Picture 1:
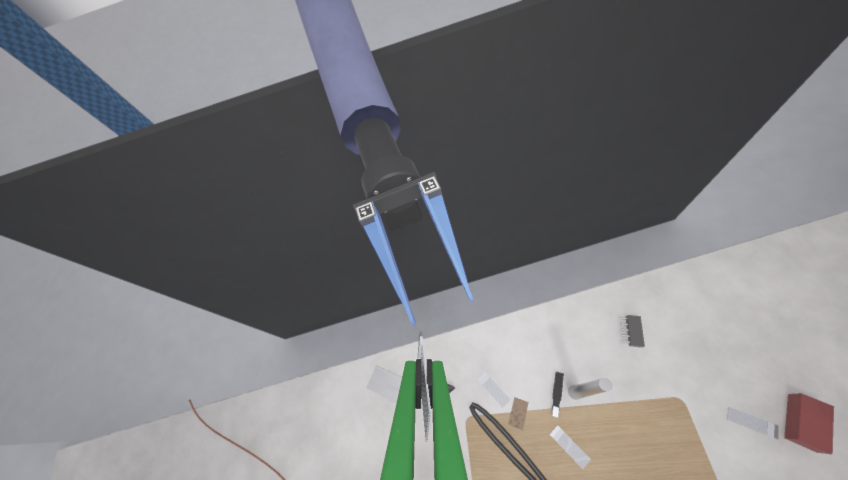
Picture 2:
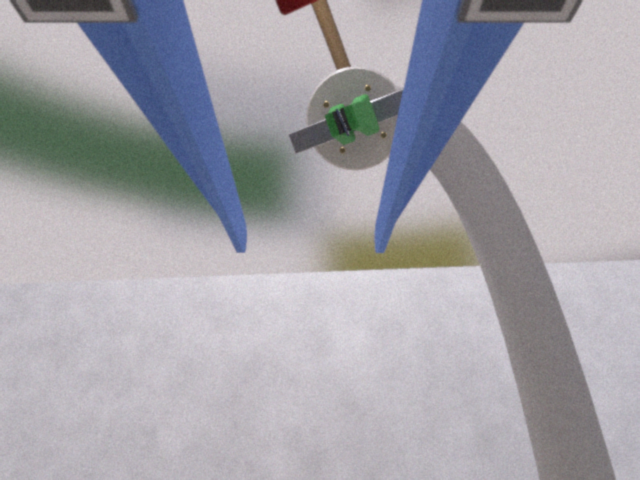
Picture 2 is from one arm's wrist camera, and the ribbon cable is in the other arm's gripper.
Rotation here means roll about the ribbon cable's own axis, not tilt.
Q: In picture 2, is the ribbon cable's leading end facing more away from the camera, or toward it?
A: Toward
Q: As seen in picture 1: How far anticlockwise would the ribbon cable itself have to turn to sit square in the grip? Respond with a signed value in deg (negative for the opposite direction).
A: 4.4
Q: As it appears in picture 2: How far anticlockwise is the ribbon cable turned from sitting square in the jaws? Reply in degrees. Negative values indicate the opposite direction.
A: 4.4
